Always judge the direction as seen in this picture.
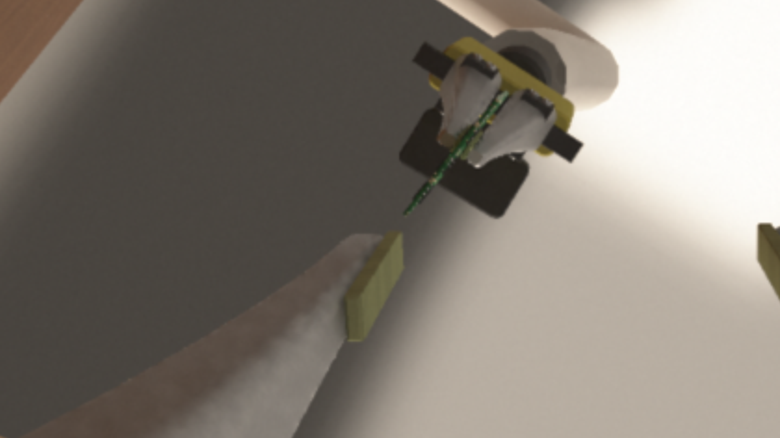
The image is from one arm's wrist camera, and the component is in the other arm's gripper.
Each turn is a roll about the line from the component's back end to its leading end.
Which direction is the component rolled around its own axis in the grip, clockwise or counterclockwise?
clockwise

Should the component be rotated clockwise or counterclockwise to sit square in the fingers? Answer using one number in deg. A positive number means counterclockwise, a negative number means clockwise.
6
